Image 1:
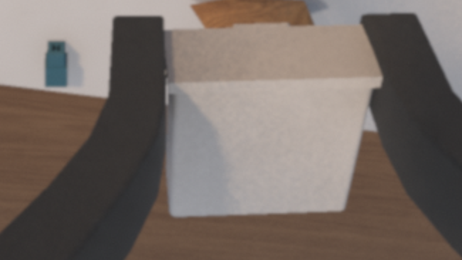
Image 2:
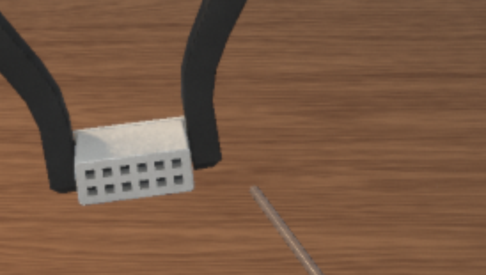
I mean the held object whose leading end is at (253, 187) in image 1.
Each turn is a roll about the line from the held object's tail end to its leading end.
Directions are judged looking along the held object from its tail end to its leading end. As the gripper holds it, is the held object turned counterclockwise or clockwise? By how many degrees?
counterclockwise, 2.4°
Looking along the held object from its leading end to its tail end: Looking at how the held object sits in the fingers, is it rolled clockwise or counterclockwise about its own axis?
clockwise
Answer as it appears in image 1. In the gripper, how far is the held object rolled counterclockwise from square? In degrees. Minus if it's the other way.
2.4
